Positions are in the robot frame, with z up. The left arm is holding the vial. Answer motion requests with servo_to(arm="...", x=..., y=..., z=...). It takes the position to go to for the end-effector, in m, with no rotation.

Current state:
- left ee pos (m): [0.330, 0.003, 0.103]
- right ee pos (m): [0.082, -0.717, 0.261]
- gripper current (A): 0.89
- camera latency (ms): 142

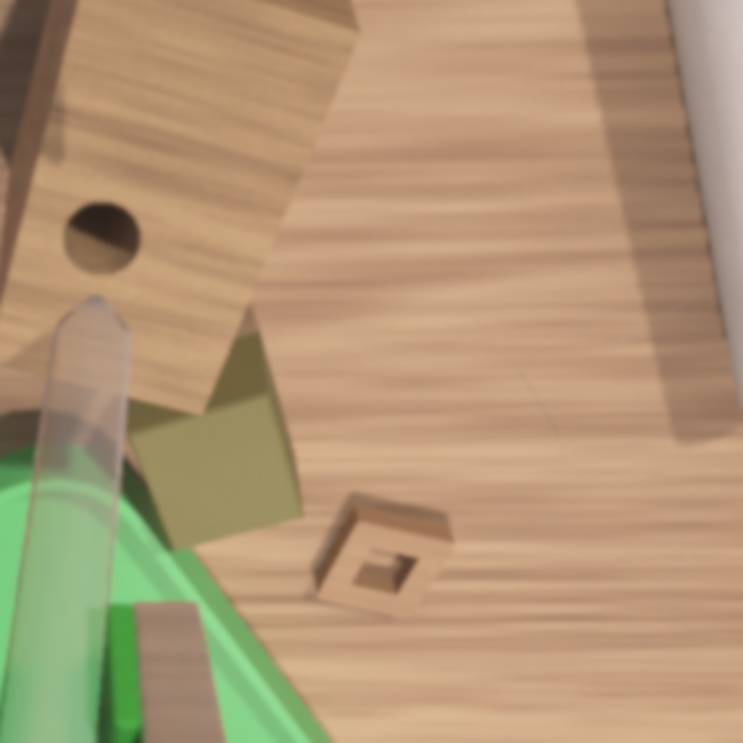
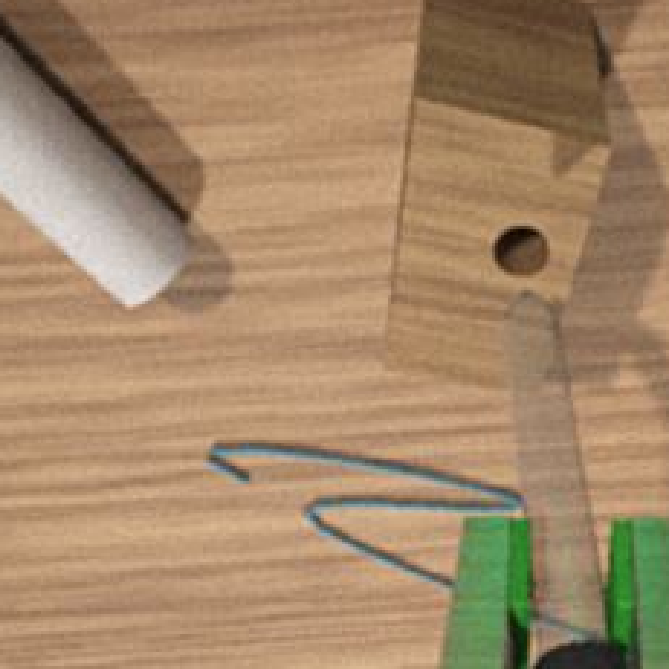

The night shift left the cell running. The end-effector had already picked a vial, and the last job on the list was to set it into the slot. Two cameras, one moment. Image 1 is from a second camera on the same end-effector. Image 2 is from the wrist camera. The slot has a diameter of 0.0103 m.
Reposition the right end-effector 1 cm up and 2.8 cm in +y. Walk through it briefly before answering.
Now at [0.082, -0.717, 0.261]
Move by [0.000, 0.028, 0.010]
x: 0.082 + 0.000 = 0.082
y: -0.717 + 0.028 = -0.689
z: 0.261 + 0.010 = 0.271
Final answer: servo_to(arm="right", x=0.082, y=-0.689, z=0.271)
